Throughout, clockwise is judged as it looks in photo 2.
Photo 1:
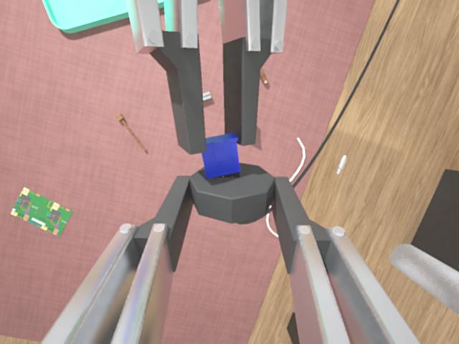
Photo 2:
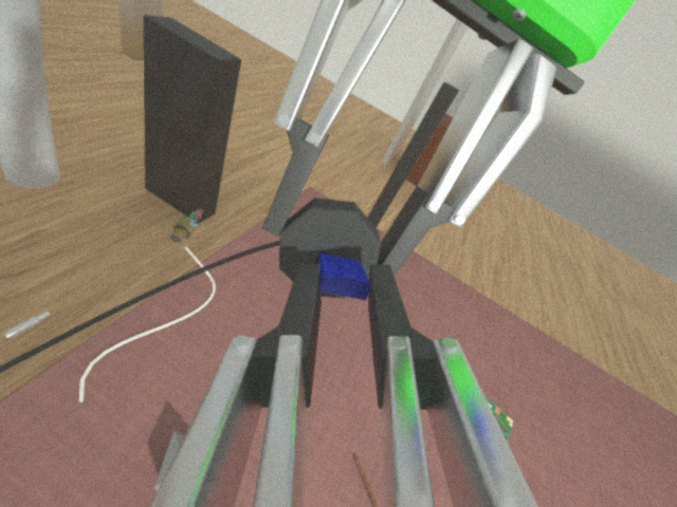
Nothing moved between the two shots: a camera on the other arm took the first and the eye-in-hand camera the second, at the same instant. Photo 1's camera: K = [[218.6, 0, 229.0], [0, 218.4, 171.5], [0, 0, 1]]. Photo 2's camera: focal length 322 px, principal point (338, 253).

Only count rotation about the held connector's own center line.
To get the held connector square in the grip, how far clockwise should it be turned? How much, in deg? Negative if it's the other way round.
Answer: -17
